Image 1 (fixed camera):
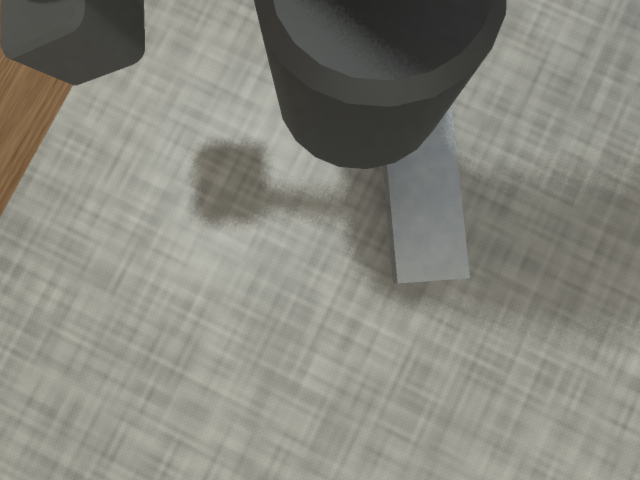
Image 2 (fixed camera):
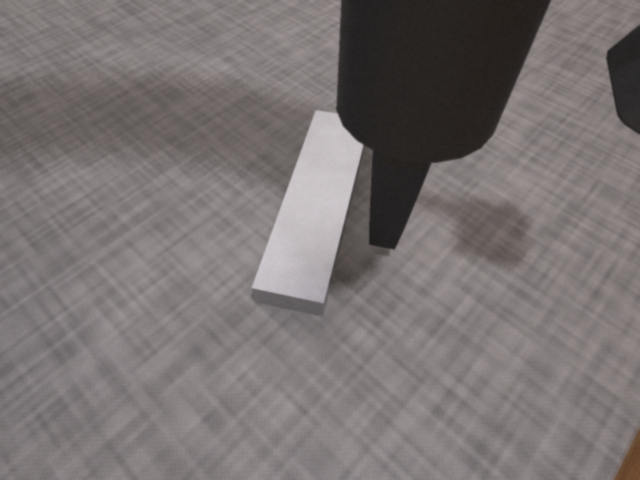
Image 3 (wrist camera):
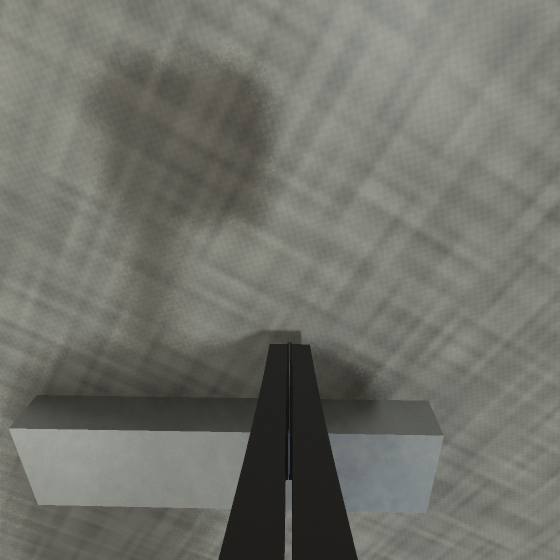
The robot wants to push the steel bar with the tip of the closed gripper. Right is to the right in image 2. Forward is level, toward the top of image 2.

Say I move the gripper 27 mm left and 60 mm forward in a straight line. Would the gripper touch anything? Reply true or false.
true
